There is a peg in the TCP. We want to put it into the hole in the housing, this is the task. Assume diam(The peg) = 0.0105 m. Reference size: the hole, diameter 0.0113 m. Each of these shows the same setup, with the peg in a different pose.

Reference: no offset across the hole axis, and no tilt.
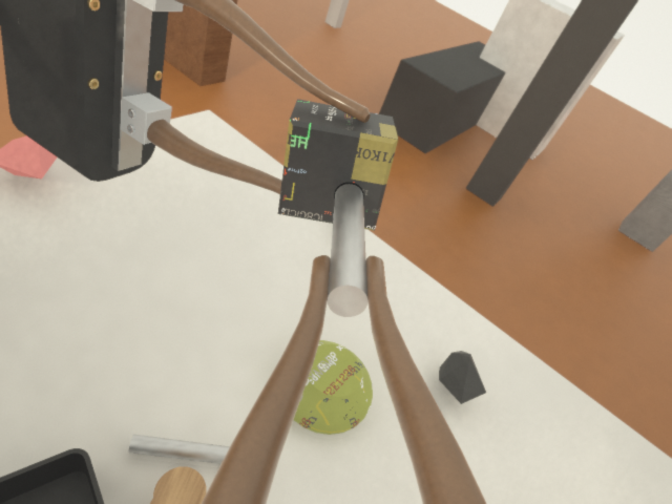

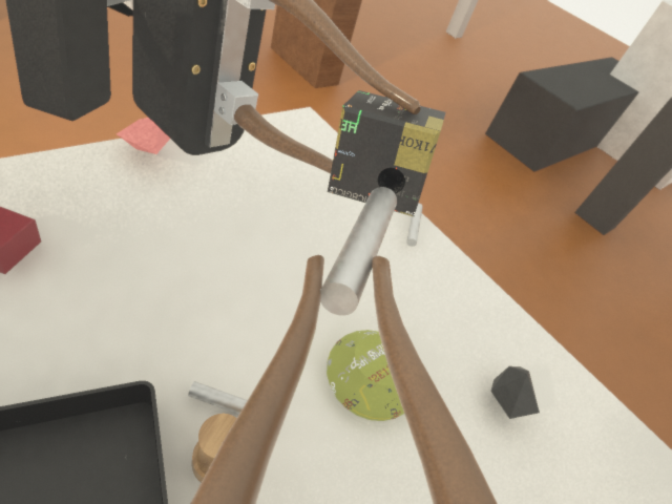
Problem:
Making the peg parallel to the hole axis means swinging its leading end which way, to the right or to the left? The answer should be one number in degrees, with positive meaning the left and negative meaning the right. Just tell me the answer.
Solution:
0
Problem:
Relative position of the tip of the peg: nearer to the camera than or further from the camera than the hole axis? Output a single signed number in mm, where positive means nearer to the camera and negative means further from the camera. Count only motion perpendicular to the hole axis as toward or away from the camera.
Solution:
0.0
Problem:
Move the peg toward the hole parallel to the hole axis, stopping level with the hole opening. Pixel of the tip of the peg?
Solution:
[391, 181]

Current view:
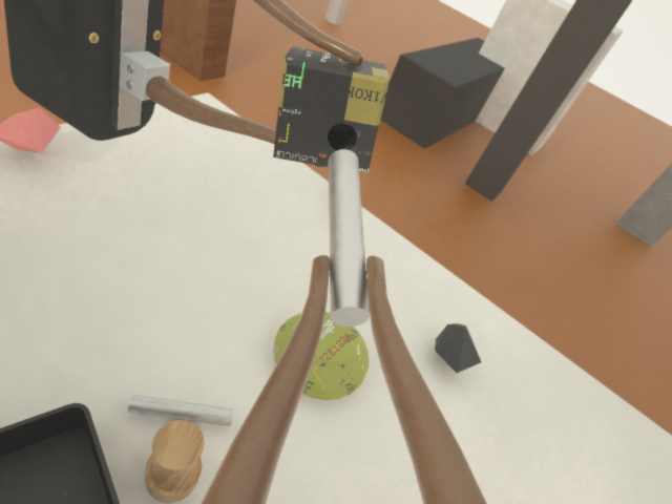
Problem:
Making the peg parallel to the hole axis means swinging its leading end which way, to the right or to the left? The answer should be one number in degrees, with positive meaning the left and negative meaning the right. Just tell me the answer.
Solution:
-3
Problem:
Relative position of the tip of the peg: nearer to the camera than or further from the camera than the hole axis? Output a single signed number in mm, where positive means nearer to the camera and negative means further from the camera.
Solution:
-2.0
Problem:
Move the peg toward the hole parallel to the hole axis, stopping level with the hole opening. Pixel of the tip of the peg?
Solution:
[344, 142]

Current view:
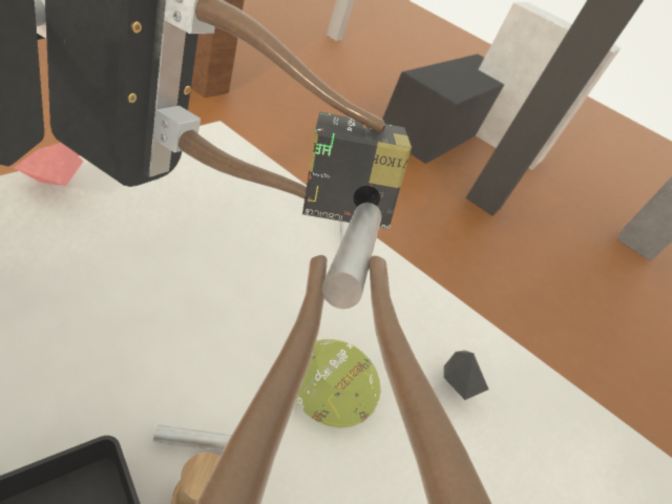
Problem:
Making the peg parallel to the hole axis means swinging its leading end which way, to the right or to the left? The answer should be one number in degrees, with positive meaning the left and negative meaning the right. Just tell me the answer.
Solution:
7
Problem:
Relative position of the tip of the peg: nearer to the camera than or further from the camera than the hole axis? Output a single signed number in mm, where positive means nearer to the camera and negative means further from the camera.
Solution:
1.8
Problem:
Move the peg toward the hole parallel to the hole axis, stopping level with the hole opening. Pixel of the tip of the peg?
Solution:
[366, 194]

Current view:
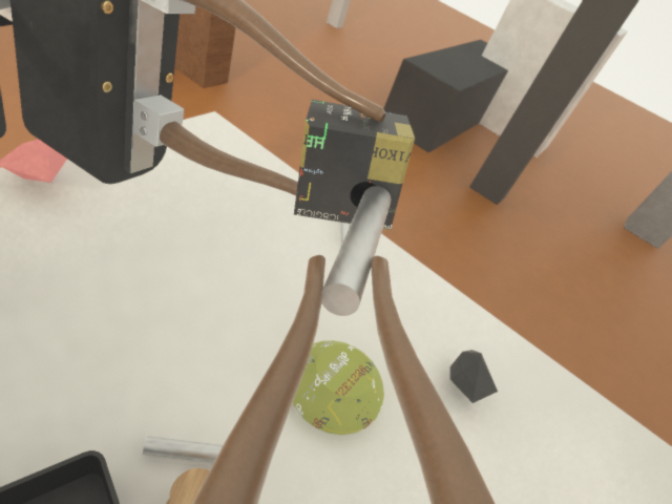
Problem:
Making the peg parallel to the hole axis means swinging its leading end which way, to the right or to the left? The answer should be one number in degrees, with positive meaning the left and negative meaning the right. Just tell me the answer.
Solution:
11
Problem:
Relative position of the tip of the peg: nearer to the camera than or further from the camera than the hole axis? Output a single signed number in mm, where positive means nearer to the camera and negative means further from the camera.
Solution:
-1.0
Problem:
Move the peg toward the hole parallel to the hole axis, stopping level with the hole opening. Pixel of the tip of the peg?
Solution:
[376, 197]

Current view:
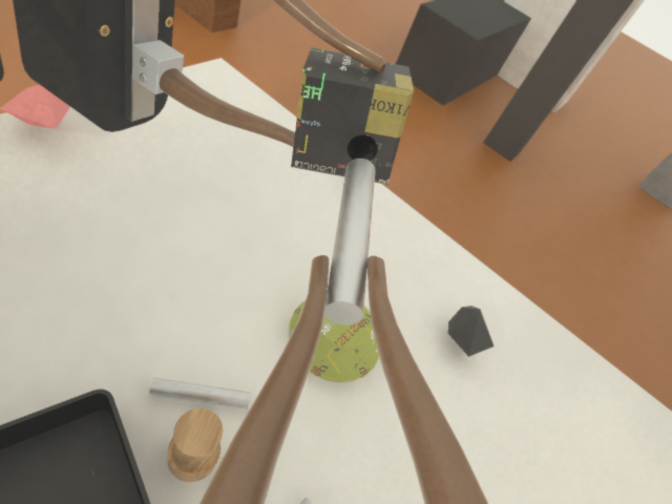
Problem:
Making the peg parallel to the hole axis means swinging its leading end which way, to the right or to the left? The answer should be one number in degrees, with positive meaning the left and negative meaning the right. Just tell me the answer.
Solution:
3
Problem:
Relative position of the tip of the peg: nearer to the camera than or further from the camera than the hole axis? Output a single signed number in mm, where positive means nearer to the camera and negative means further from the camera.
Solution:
-3.0
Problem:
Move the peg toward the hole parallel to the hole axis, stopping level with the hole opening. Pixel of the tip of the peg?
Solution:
[361, 156]

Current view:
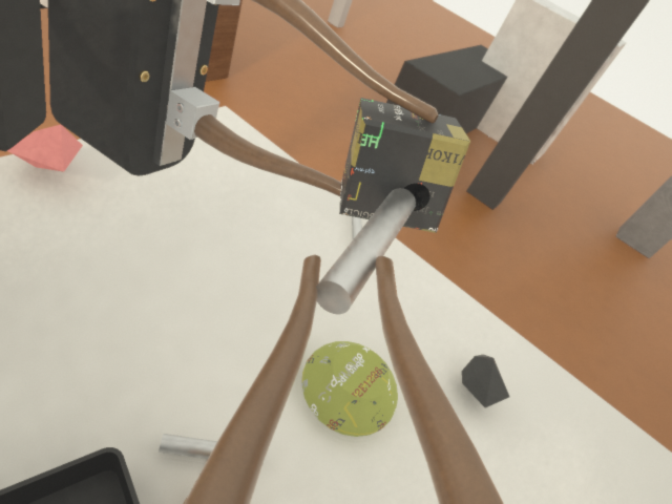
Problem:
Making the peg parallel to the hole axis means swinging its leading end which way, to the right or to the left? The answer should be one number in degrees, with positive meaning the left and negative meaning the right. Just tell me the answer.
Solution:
21
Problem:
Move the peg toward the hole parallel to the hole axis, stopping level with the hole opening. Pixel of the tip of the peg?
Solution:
[401, 199]
